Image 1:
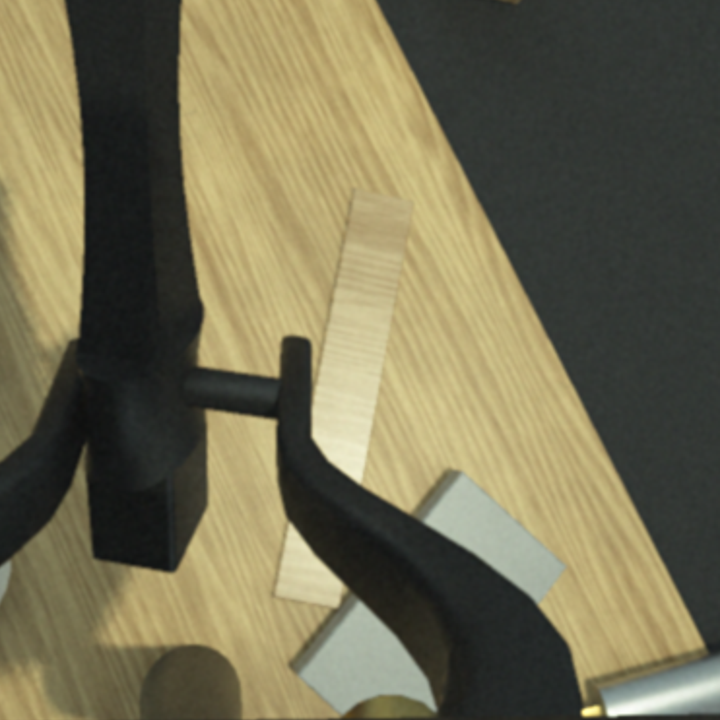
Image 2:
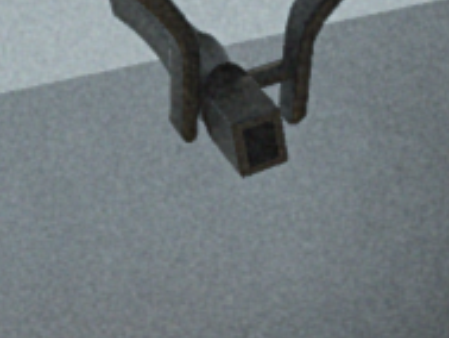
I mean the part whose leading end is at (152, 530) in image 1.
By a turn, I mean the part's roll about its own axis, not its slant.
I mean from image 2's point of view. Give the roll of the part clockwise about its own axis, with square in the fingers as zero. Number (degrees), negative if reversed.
-12

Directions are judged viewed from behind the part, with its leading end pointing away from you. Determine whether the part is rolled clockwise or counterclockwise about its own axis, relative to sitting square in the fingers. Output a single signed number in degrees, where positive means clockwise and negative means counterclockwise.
12

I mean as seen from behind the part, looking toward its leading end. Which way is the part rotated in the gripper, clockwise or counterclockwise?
clockwise
